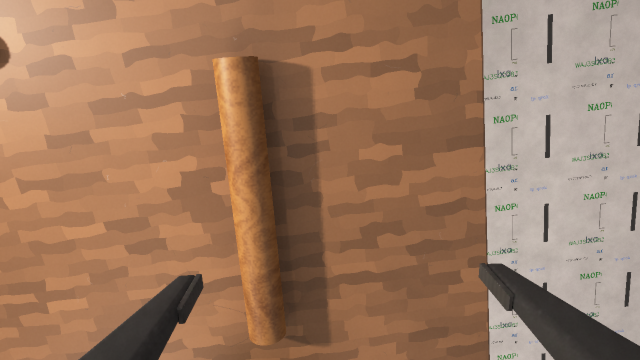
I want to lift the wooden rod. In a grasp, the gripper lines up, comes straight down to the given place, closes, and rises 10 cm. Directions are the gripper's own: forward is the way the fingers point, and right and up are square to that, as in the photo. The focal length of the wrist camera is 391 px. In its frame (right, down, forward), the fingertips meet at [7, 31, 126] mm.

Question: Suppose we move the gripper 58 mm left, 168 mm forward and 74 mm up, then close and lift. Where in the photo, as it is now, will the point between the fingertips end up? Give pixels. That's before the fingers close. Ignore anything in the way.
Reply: [237, 60]

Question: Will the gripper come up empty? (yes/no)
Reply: no
